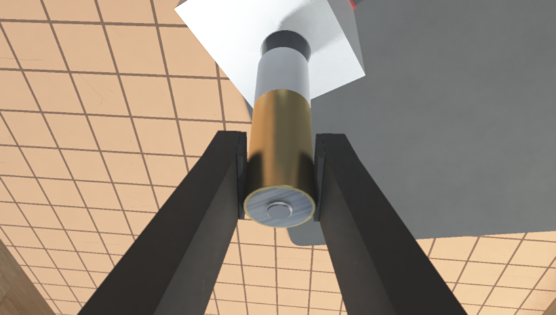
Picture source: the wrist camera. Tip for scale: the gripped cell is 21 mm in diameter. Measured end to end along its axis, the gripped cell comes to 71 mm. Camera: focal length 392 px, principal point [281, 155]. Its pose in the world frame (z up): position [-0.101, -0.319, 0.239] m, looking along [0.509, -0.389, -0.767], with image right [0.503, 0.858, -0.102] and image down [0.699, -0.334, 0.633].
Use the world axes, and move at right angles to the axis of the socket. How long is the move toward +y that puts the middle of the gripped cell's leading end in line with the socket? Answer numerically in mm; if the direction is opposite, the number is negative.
-1

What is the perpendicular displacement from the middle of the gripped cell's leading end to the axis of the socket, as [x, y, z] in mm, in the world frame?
[2.4, -1.2, -0.2]

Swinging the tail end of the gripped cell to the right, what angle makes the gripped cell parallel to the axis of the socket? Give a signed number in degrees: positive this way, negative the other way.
-2

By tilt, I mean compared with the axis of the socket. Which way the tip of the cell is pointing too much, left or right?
It points too much to the left.

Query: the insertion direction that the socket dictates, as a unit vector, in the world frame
[-0.10, 0.00, -0.99]

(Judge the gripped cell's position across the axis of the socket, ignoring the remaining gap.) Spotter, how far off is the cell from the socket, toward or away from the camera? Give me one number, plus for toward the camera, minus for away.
+3 mm

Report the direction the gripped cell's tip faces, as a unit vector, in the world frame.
[-0.15, -0.01, -0.99]

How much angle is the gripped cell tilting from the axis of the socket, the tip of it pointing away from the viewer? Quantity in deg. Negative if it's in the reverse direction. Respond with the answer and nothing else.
-2

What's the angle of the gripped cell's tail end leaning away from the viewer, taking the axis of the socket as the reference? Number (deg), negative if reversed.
+2
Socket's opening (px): [285, 53]
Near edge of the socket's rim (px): [287, 30]
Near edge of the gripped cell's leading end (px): [285, 46]
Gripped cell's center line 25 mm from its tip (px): [282, 108]
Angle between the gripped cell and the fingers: 16 degrees
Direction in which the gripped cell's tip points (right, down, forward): [0.02, -0.72, 0.69]
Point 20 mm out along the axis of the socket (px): [283, 78]
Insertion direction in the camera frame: [0.05, -0.70, 0.71]

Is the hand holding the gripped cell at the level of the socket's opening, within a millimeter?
No
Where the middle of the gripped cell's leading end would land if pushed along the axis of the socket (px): [285, 47]
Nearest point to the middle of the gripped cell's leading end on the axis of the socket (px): [283, 75]
